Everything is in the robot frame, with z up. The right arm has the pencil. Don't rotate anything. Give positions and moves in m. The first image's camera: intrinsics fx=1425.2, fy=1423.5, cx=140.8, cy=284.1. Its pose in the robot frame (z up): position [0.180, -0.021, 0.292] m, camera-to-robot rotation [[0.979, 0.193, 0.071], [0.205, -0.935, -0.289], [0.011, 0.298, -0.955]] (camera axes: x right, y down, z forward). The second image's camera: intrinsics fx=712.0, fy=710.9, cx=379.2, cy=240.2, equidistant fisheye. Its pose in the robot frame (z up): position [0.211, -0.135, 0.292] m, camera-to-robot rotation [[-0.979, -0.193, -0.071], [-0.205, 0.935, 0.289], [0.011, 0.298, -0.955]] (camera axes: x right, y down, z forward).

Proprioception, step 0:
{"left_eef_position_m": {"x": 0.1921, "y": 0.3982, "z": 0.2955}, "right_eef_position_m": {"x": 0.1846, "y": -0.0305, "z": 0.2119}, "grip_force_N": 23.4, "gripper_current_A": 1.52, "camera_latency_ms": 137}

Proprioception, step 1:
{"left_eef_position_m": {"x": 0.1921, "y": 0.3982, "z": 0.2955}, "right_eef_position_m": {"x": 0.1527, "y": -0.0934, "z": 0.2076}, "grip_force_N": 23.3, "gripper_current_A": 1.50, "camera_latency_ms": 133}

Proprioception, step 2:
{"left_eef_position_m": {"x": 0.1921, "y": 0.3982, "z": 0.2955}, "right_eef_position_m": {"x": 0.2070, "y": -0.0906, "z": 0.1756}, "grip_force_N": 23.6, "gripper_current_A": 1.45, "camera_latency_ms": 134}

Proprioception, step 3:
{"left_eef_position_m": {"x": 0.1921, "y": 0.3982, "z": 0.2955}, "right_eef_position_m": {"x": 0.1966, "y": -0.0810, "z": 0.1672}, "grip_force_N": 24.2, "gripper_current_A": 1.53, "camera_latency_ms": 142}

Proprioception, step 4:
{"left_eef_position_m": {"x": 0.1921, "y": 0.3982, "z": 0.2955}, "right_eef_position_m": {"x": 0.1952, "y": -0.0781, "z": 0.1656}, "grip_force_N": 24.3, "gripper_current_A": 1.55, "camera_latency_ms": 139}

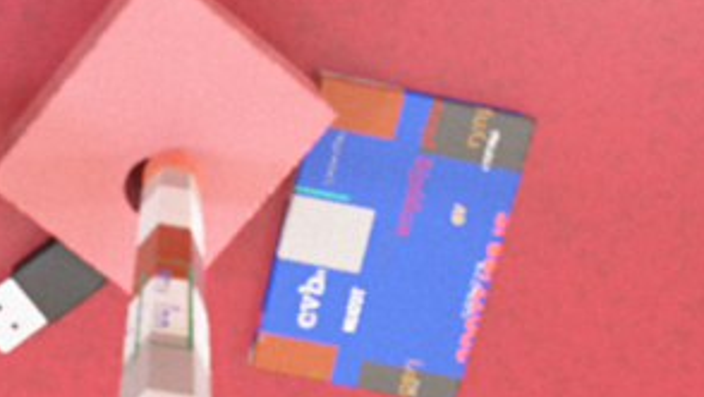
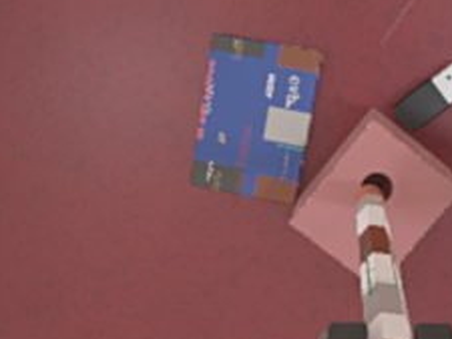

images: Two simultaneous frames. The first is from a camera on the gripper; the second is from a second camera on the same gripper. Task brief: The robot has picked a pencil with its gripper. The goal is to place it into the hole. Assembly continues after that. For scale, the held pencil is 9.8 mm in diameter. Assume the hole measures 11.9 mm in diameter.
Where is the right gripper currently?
{"x": 0.1952, "y": -0.0781, "z": 0.1656}
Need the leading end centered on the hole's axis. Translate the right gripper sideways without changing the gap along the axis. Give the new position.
{"x": 0.1930, "y": -0.0816, "z": 0.1656}
